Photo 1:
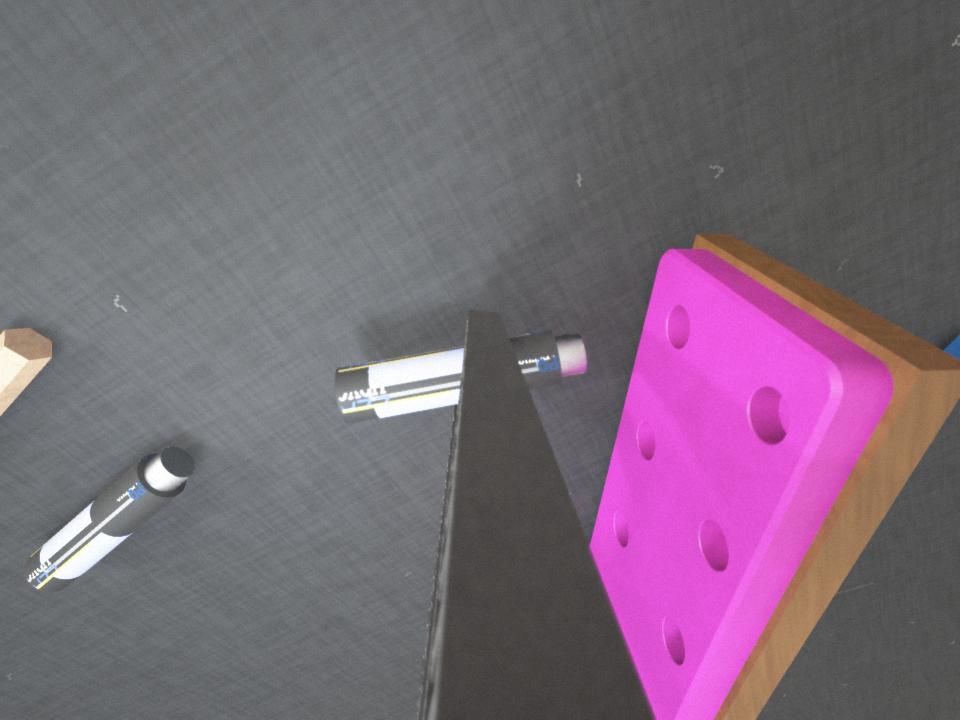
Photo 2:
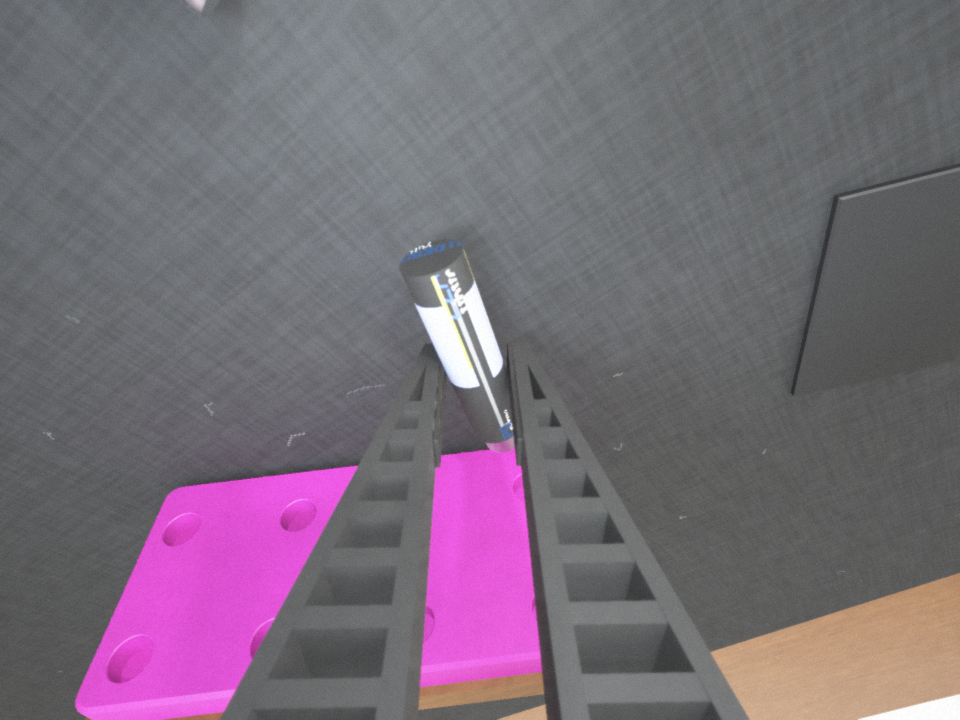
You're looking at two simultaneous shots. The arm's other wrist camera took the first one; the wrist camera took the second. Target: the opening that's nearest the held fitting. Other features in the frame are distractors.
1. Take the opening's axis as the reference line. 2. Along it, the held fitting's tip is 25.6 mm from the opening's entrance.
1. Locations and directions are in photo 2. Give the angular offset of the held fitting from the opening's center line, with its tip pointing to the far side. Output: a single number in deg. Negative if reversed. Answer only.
0

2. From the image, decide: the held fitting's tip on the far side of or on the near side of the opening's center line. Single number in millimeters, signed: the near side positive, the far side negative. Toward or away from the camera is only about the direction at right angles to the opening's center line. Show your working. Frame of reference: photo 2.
Photo 2: tip at x=504, y=438, opening at x=530, y=486
Photo 1: tip at x=581, y=352, opening at x=677, y=327
Let g be the gap along the axis, d the offset away from photo 2's camera, and s the offset to the right in photo 2
s ≈ -7.5 mm
In photo 2 it looks 14.0 mm out along the axis: 0.57 g + 0.82 d + 0.03 s = 14.0
In photo 1 it looks 24.1 mm out along the axis: 0.87 g + 0.42 d - 0.27 s = 24.1
Solving: g = 25.6 mm, d = -0.4 mm
Answer: +0.4
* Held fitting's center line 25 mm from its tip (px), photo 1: x=489, y=369
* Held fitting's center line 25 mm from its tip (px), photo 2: x=480, y=380
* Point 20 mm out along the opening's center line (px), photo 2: x=529, y=448
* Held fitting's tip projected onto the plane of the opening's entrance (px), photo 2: x=508, y=488
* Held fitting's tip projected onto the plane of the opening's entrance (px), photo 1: x=670, y=350

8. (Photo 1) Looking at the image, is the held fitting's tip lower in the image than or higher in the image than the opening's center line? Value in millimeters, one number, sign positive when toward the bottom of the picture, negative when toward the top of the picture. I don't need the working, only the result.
+6.4

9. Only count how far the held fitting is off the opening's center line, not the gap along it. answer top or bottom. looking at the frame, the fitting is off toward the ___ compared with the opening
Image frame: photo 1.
bottom
